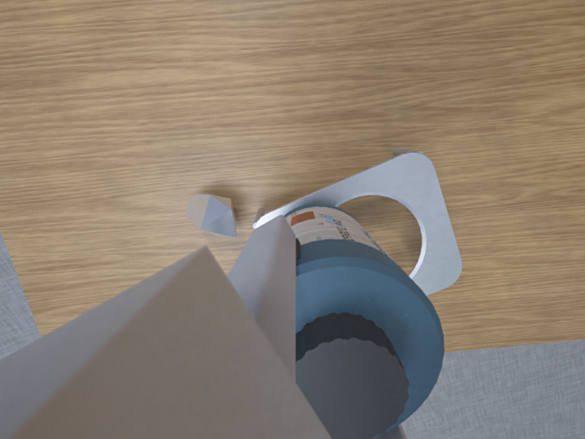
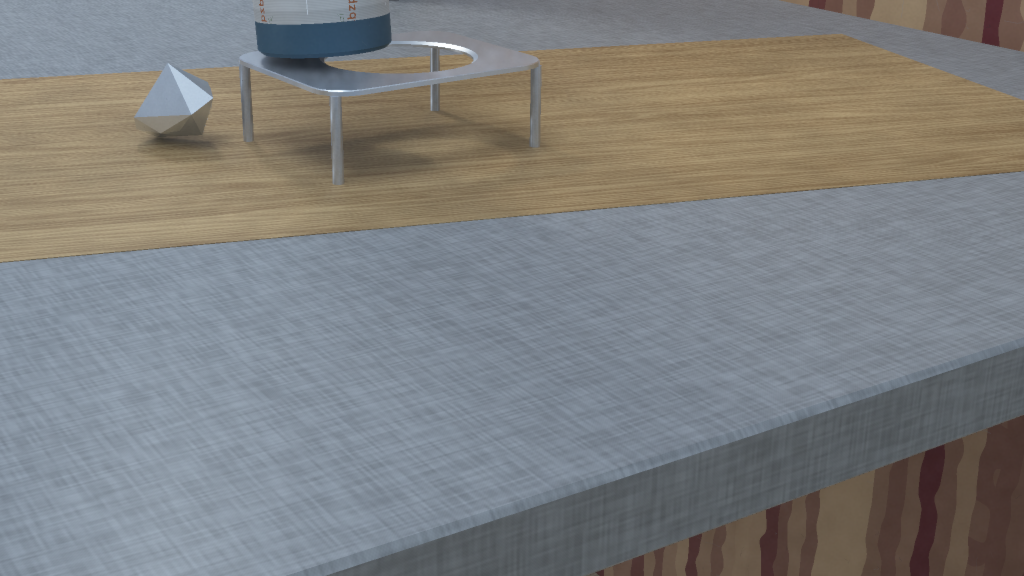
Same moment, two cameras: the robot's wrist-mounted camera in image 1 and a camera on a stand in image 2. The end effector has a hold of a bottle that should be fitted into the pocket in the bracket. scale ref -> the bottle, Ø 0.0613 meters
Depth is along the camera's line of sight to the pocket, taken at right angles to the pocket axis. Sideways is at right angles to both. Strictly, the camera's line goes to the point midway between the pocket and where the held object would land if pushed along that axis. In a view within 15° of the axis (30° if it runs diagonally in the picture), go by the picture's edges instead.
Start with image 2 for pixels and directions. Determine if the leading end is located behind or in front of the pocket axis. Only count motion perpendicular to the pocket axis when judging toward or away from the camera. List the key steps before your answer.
Image 2: leading end at (325, 48), pocket at (398, 56)
Image 1: leading end at (316, 252), pocket at (368, 249)
Let g be the gap along the axis, d the offset away from image 2's camera, and s the offset to the right in image 2
s ≈ -33.8 mm
In image 2 it looks 3.6 mm out along the axis: 0.98 g + 0.2 d + 0.01 s = 3.6
In image 1 it looks -16.6 mm out along the axis: 0.45 g - 0.64 d + 0.62 s = -16.6
Solving: g = 4.7 mm, d = -3.5 mm
Answer: in front
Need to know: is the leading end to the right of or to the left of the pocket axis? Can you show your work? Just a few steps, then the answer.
Leading end at (325, 48), pocket at (398, 56)
Gap along the axis ≈ 4.6 mm
Pushed straight in, it lands at (325, 58)
Its miss has a component of 73.3 px to the left
Scale that way ≈ 2.17 px/mm
Offset = 73.3 / 2.17 = 33.8 mm
Answer: left
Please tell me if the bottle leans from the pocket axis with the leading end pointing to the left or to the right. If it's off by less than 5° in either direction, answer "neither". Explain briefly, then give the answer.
Leading end at (325, 48)
10 mm back along its center line: (323, 26)
If it were straight, that would be at (324, 27)
The difference has a component of 1.1 px to the left
At about 2.2 px/mm, that's 1.1 / 2.2 = 0.5 mm
Its back end leans asin(0.5 / 10) = 3° that way, so its leading end points to the right
Answer: neither
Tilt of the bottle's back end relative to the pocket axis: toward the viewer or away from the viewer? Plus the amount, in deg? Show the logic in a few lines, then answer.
If it were straight, the bottle would be seen about 79° from end-on
It's seen about 83° from end-on
Its back end leans 83 - 79 = 4° away from the viewer, so its leading end points toward the viewer
Answer: 4° away
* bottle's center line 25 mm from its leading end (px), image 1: (319, 266)
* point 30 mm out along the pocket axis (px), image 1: (384, 269)
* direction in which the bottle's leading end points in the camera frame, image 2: [0.05, 0.95, 0.30]
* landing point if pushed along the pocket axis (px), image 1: (315, 249)
